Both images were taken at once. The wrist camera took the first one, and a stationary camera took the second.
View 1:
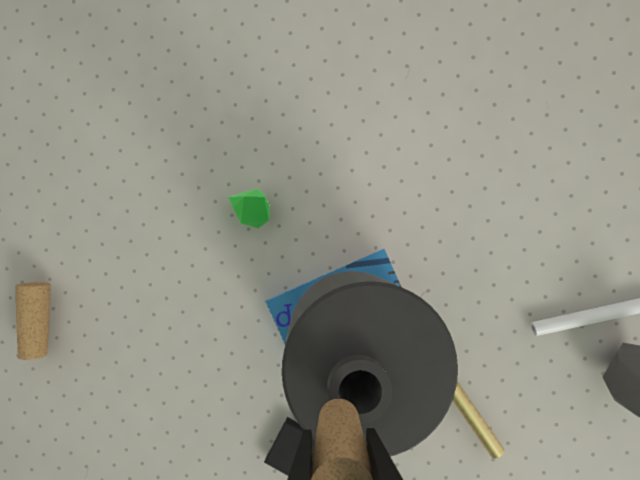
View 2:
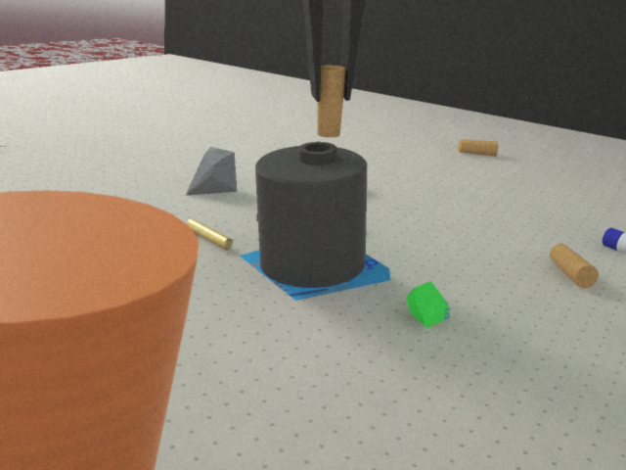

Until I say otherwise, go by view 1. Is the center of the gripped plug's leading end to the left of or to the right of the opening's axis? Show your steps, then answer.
Tip at x=338, y=418, opening at x=360, y=392
Gap along the axis ≈ 5.0 mm
Pushed straight in, it lands at x=337, y=412
Its miss has a component of 27.2 px left
Scale that way ≈ 2.99 px/mm
Offset = 27.2 / 2.99 = 9.1 mm
=> Left
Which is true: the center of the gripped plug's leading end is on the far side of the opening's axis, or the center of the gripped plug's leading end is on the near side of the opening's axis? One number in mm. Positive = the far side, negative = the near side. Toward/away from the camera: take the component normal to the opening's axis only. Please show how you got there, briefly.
View 1: tip at x=338, y=418, opening at x=360, y=392
View 2: tip at x=328, y=134, opening at x=317, y=147
Let g be the gap along the axis, d the offset away from view 1's camera, and s the offset to the right in view 1
s ≈ -9.1 mm
In view 1 it looks 5.1 mm out along the axis: 0.34 g + 0.94 d + 0.08 s = 5.1
In view 2 it looks 7.2 mm out along the axis: 0.95 g + 0.29 d - 0.13 s = 7.2
Solving: g = 5.0 mm, d = 4.4 mm
=> 4.4
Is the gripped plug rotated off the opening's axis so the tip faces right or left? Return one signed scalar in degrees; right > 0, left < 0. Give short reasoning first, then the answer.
Tip at x=338, y=418
30 mm back along its center line: x=341, y=471
If it were straight, that would be at x=347, y=466
The difference has a component of 7.5 px left
At about 3.98 px/mm, that's 7.5 / 3.98 = 1.9 mm
Its rear end leans asin(1.9 / 30) = 4° that way, so its tip points right
=> 4
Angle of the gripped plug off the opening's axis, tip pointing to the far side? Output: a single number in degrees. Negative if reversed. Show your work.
Tip at x=338, y=418
30 mm back along its center line: x=341, y=471
If it were straight, that would be at x=347, y=466
The difference has a component of 2.5 px to the far side
At about 3.98 px/mm, that's 2.5 / 3.98 = 0.6 mm
Its rear end leans asin(0.6 / 30) = 1° that way, so its tip points to the near side
=> -1
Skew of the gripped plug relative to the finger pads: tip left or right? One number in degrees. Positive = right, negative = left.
1
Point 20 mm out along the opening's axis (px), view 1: x=369, y=416
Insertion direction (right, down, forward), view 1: [-0.03, 0.01, 1.00]
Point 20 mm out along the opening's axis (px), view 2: x=317, y=112
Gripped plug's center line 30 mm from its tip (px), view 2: x=331, y=81
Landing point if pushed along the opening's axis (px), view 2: x=328, y=143
